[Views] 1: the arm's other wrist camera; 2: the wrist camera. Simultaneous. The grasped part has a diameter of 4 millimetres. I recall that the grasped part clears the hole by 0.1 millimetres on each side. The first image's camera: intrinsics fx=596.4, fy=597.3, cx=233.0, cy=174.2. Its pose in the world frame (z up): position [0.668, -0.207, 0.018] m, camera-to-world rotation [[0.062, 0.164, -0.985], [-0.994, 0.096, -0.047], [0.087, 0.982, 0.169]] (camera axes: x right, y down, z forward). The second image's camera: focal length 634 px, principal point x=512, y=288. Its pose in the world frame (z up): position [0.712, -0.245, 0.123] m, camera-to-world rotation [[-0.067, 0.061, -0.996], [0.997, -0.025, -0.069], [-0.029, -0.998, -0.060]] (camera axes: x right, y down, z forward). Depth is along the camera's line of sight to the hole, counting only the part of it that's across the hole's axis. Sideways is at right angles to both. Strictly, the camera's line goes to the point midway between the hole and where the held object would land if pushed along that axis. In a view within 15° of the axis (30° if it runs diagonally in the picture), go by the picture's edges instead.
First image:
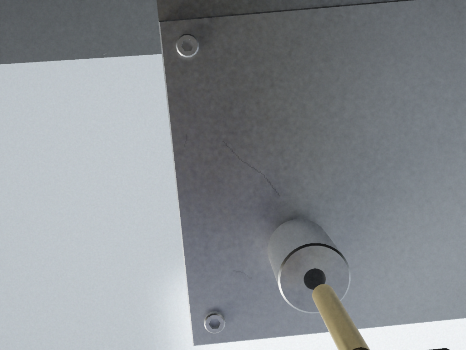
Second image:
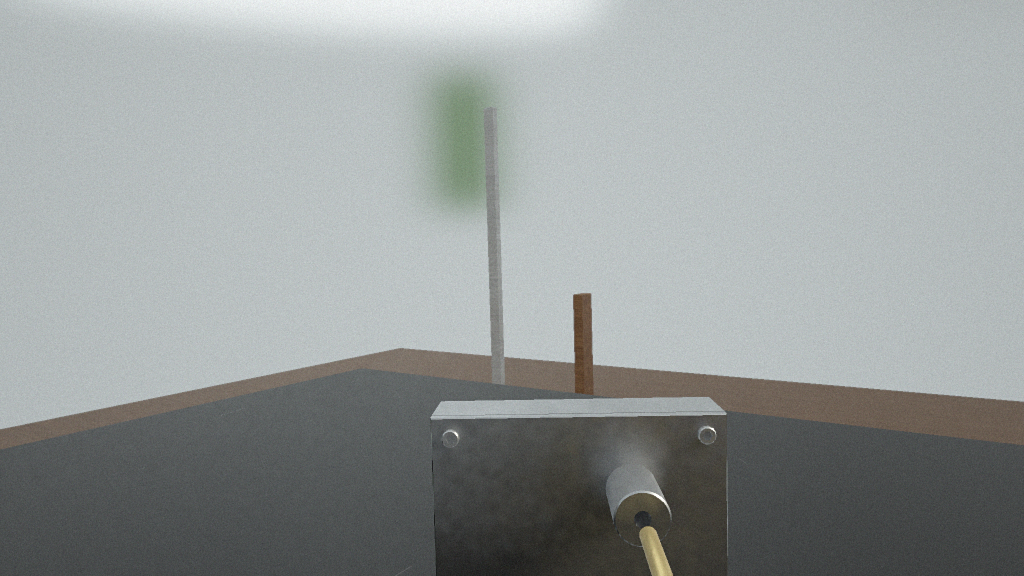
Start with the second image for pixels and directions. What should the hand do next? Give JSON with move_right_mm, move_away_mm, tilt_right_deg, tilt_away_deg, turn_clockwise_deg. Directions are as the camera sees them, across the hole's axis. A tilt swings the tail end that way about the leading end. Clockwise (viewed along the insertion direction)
{"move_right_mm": 0.1, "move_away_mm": 0.0, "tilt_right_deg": 0, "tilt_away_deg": 0, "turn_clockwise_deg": 0}
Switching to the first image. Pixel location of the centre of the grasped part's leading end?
x=322, y=294
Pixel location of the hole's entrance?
x=314, y=279
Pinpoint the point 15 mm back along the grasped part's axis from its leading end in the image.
x=342, y=330
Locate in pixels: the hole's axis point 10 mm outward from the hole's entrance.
x=325, y=298
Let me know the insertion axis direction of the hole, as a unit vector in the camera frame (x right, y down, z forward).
[-0.04, -0.17, 0.99]
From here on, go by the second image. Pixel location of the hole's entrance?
x=642, y=519
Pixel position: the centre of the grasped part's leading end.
x=647, y=534
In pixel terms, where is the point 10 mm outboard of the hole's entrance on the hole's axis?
x=649, y=538
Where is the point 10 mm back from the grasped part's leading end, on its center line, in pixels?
x=655, y=555
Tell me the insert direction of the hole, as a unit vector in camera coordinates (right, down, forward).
[0.05, -0.06, 1.00]
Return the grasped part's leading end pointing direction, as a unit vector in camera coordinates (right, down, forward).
[0.06, -0.06, 1.00]
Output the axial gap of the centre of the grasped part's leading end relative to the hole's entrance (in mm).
7.7
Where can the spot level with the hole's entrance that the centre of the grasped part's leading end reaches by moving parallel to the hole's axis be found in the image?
x=642, y=519
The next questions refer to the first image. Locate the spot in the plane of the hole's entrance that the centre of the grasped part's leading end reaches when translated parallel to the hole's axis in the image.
x=315, y=279
